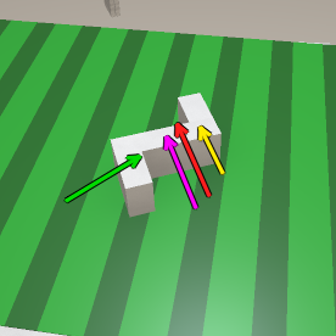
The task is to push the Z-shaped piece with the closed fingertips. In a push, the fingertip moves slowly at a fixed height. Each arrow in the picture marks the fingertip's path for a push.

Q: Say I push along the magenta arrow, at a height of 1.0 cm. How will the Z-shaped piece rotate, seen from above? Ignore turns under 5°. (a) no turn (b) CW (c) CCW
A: c
